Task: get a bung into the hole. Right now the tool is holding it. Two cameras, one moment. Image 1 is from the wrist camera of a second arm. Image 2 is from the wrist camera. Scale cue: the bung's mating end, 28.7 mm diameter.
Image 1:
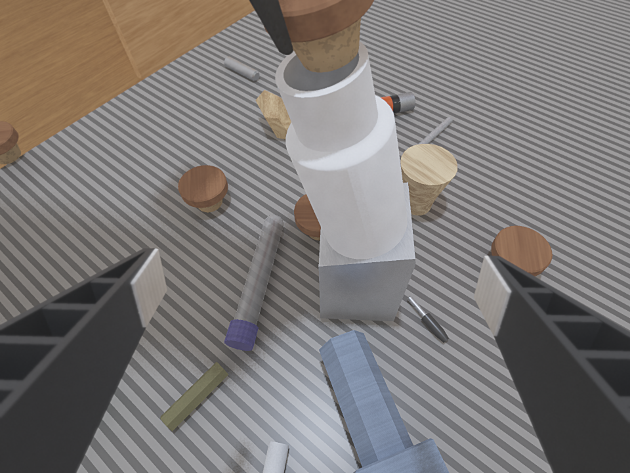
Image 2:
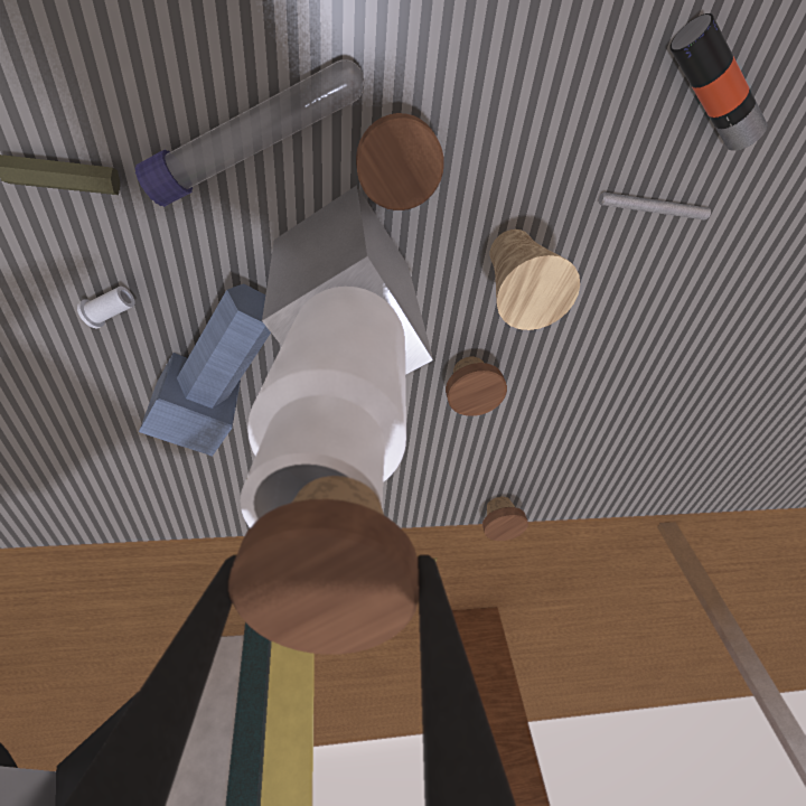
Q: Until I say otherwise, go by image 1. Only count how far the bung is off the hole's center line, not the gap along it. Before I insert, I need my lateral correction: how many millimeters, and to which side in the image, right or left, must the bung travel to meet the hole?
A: 4.6 mm, left
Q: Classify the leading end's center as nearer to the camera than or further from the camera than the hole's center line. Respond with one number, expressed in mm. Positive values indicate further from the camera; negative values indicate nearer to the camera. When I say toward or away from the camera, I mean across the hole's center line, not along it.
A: 5.1
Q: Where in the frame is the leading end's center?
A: [330, 53]
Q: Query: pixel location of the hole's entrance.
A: [320, 65]
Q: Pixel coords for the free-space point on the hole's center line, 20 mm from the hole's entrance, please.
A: [305, 12]
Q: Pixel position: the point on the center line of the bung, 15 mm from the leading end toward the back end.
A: [320, 15]
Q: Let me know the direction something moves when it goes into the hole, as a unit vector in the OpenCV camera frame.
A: [0.26, 0.54, 0.80]
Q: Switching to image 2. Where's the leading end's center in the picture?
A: [338, 509]
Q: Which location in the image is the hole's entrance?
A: [311, 509]
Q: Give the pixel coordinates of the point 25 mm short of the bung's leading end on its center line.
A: [325, 591]
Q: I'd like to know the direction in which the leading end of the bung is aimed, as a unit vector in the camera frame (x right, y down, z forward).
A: [0.00, -0.52, 0.86]
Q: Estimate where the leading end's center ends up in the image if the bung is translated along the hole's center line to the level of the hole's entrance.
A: [338, 509]
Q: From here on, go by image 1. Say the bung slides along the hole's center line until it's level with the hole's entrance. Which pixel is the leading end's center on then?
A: [330, 54]
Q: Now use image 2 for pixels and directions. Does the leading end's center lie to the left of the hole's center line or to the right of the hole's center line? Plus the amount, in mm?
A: right, 6.7 mm
